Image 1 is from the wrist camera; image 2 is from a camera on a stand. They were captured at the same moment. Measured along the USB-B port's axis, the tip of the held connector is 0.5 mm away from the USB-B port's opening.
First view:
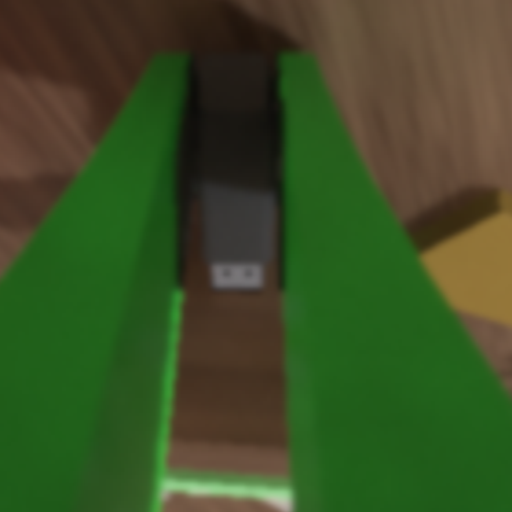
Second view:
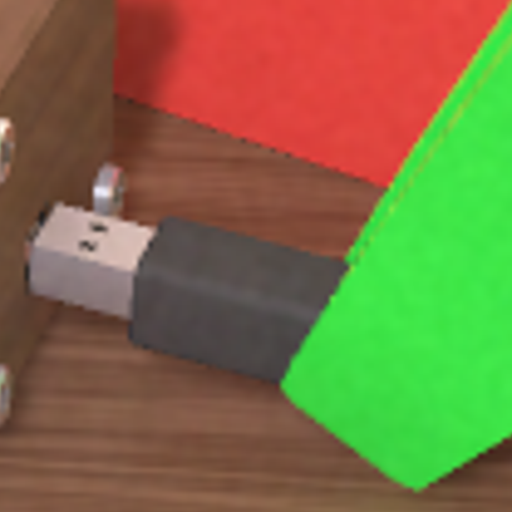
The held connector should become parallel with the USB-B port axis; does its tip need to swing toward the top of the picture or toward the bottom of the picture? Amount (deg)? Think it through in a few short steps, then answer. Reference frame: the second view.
Tip at [41, 250]
30 mm back along its center line: [305, 321]
If it were straight, that would be at [310, 297]
The difference has a component of 24.6 px toward the bottom of the picture
At about 9.44 px/mm, that's 24.6 / 9.44 = 2.6 mm
Its back end leans asin(2.6 / 30) = 5° that way, so its tip points toward the top of the picture
So: Down, 5 deg

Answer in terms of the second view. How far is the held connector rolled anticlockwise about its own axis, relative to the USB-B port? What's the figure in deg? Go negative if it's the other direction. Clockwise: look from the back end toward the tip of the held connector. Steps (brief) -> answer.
Across its tip, its midline runs from [39, 277] to [43, 223]
Matched to the USB-B port, that would run from [38, 279] to [44, 222]
So it's rolled about 5° anticlockwise
So: 5
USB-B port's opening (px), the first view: [238, 268]
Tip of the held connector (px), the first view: [238, 267]
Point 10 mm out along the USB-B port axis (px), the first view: [235, 244]
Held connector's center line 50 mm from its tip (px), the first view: [233, 91]
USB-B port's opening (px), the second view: [36, 250]
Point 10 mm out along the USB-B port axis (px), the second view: [125, 265]
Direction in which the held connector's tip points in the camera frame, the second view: [-0.95, -0.27, 0.16]
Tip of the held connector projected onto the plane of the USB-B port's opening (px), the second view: [36, 249]
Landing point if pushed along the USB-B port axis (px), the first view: [238, 268]

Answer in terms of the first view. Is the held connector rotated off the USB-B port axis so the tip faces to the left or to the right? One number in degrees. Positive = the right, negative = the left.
-3
